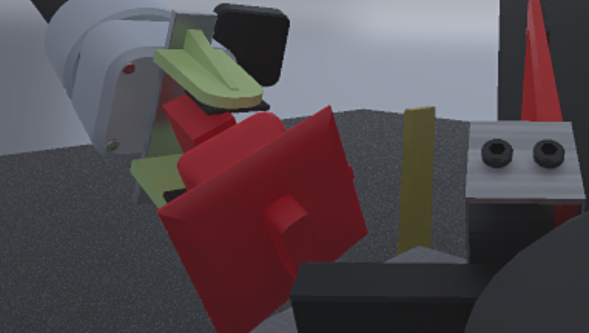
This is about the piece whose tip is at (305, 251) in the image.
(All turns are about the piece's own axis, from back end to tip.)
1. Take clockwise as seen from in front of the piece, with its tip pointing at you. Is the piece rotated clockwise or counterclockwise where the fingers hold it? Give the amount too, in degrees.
counterclockwise, 29 deg
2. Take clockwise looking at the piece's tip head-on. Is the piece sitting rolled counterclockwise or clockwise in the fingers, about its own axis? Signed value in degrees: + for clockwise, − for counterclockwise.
-29
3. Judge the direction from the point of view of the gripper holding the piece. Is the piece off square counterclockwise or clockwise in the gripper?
clockwise
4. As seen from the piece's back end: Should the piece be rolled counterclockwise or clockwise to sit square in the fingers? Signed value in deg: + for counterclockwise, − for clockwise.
29
